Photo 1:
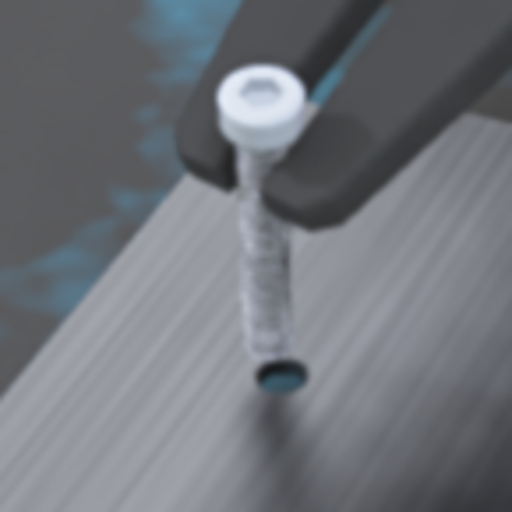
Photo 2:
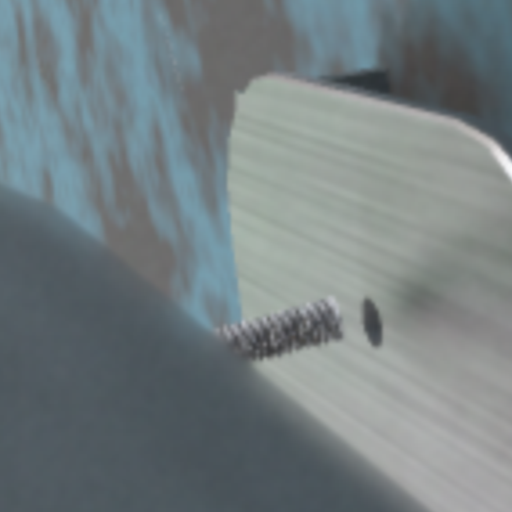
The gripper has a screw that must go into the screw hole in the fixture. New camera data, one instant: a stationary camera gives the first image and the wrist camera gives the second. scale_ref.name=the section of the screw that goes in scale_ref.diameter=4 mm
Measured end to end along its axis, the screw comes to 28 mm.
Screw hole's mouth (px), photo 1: (282, 375)
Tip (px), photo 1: (268, 342)
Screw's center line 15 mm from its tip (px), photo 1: (265, 213)
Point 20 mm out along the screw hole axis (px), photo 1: (271, 176)
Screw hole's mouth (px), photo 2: (372, 322)
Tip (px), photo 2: (337, 317)
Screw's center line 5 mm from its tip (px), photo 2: (282, 333)
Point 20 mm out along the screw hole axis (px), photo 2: (150, 371)
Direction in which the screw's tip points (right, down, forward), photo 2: [0.95, -0.25, 0.16]
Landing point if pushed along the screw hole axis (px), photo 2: (370, 310)
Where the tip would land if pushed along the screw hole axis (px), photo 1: (270, 371)

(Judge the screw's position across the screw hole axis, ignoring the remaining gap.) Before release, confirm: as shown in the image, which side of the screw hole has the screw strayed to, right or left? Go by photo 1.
Left

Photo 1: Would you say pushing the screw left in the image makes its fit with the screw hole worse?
Yes

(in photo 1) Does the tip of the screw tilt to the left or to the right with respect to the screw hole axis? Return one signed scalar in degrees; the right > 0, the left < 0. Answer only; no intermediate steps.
-1

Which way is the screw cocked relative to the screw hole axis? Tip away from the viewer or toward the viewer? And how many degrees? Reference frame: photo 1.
9 degrees away

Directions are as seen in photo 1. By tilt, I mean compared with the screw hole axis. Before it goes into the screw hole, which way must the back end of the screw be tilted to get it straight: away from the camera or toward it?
The back end must be tilted 9° away from the camera.

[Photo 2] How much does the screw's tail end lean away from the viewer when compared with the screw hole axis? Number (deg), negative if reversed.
+9

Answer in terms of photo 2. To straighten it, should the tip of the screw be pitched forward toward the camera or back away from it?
The tip should be pitched back away from the camera.
